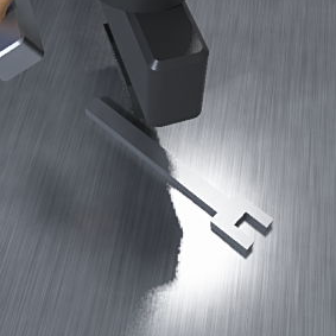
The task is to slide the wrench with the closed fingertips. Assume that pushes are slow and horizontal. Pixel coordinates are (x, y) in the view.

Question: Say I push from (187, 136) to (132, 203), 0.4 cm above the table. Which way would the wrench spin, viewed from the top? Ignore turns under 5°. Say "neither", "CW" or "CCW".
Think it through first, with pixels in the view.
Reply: In the view, it goes mostly down.
The center of mass is at (177, 172).
The push's line passes left of the center of mass.
Pushing down, left of the center of mass, turns it counterclockwise.
Answer: CCW
